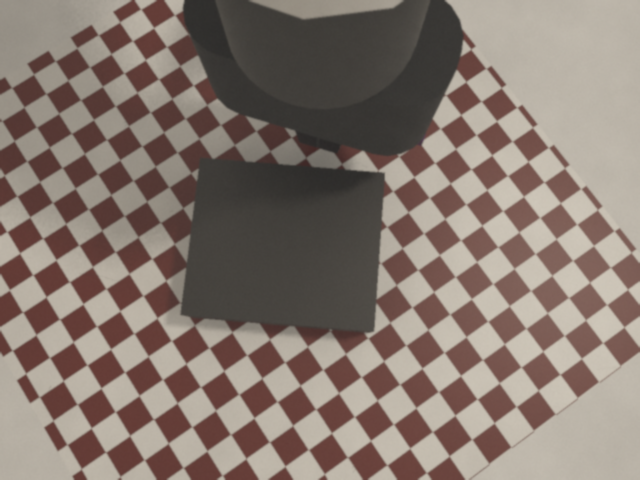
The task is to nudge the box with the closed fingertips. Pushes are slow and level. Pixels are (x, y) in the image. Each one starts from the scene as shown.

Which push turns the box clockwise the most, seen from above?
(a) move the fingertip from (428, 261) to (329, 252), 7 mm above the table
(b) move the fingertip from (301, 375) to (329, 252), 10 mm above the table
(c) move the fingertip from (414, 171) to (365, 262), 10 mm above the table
(c)
